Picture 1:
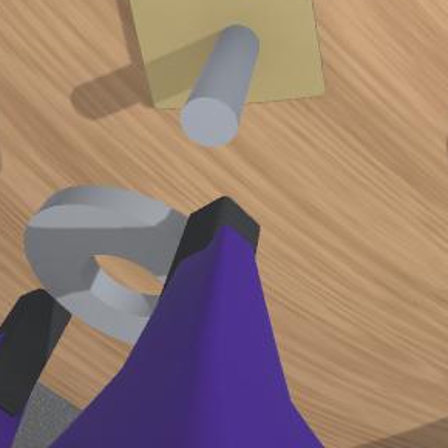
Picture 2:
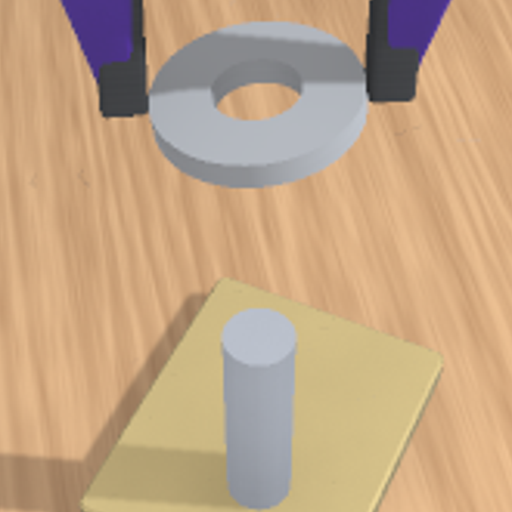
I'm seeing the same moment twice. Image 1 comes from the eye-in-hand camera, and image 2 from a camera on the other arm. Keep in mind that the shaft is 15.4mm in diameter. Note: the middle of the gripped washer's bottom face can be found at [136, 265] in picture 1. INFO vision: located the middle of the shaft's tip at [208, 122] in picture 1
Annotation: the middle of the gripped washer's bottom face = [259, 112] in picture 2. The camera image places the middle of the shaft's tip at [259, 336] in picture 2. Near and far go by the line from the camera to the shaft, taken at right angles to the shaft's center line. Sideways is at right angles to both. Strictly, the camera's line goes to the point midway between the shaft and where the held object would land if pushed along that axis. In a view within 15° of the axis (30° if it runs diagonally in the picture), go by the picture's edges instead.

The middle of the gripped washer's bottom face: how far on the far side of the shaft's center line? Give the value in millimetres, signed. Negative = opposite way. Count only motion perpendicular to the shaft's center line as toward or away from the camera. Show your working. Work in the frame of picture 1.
Picture 1: leading end at [136, 265], shaft at [208, 122]
Picture 2: leading end at [259, 112], shaft at [259, 336]
Let g be the gap along the axis, d the offset away from picture 1's camera, and s the offset to the right in picture 1
s ≈ -2.9 mm
In picture 1 it looks 29.6 mm out along the axis: 0.52 g + 0.85 d + 0.02 s = 29.6
In picture 2 it looks 39.2 mm out along the axis: 0.62 g - 0.45 d - 0.64 s = 39.2
Solving: g = 59.2 mm, d = -1.4 mm
So: -1.4
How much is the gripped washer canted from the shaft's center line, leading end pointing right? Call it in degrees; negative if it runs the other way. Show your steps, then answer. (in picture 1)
Leading end at [136, 265]
10 mm back along its center line: [115, 305]
If it were straight, that would be at [119, 304]
The difference has a component of 3.8 px left
At about 6.41 px/mm, that's 3.8 / 6.41 = 0.6 mm
Its tail end leans asin(0.6 / 10) = 3° that way, so its leading end points right
So: +3
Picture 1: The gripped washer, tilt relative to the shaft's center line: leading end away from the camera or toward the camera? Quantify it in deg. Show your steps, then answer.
If it were straight, the gripped washer would be seen about 48° from end-on
It's seen about 53° from end-on
Its tail end leans 53 - 48 = 5° away from the camera, so its leading end points toward the camera
So: toward, 5 degrees
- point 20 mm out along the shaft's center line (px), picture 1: [193, 163]
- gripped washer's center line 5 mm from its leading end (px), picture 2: [256, 91]
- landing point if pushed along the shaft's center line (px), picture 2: [257, 324]
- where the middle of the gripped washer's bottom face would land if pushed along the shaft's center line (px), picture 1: [200, 114]
